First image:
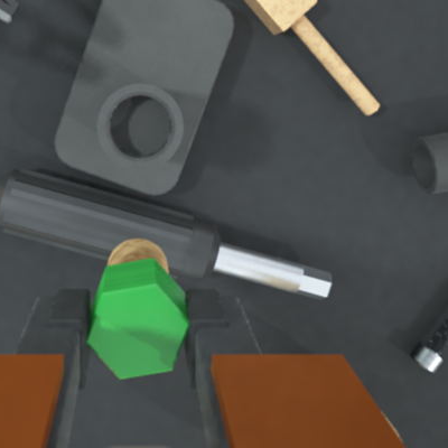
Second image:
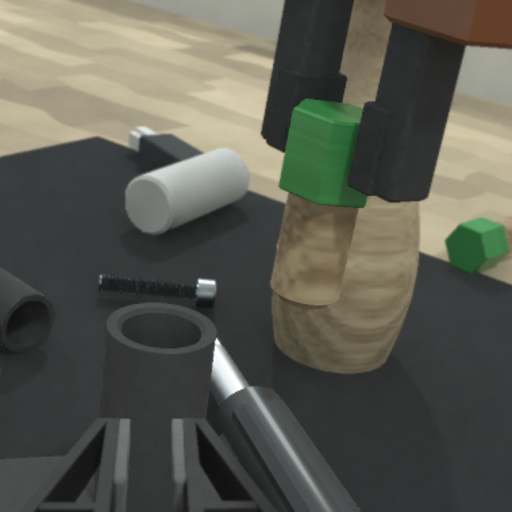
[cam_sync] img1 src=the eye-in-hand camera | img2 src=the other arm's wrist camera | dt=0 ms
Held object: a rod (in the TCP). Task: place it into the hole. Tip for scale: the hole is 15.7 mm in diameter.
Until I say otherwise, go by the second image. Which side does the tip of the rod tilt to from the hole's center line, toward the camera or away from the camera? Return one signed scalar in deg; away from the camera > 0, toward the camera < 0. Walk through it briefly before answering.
Tip at [303, 298]
30 mm back along its center line: [330, 165]
If it were straight, that would be at [324, 165]
The difference has a component of 1.4 px away from the camera
At about 1.46 px/mm, that's 1.4 / 1.46 = 1.0 mm
Its tail end leans asin(1.0 / 30) = 2° that way, so its tip points toward the camera
Answer: -2
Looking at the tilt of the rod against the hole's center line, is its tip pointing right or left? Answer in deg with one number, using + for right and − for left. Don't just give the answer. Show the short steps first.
Tip at [303, 298]
30 mm back along its center line: [330, 165]
If it were straight, that would be at [324, 165]
The difference has a component of 6.4 px right
At about 4.92 px/mm, that's 6.4 / 4.92 = 1.3 mm
Its tail end leans asin(1.3 / 30) = 2° that way, so its tip points left
Answer: -2
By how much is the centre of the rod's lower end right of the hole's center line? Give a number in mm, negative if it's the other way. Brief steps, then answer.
Tip at [303, 298], hole at [161, 327]
Gap along the axis ≈ 0.4 mm
Pushed straight in, it lands at [302, 300]
Its miss has a component of 135.7 px right
Scale that way ≈ 4.89 px/mm
Offset = 135.7 / 4.89 = 27.8 mm
Answer: 27.8
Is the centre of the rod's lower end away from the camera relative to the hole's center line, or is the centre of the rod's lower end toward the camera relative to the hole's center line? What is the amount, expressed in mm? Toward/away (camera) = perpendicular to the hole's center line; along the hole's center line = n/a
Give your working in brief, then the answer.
Tip at [303, 298], hole at [161, 327]
Gap along the axis ≈ 0.4 mm
Pushed straight in, it lands at [302, 300]
Its miss has a component of 44.8 px away from the camera
Scale that way ≈ 2.13 px/mm
Offset = 44.8 / 2.13 = 21.0 mm
Answer: away, 21.0 mm
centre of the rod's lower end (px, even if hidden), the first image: [137, 264]
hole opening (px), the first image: [140, 127]
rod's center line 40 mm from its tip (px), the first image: [137, 330]
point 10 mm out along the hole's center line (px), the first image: [140, 129]
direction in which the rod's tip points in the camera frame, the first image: [0.00, -0.18, 0.98]
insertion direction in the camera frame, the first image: [0.00, -0.12, 0.99]
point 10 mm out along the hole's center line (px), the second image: [166, 280]
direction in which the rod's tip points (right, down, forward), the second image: [-0.18, 0.92, 0.36]
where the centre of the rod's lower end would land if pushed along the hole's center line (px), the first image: [137, 264]
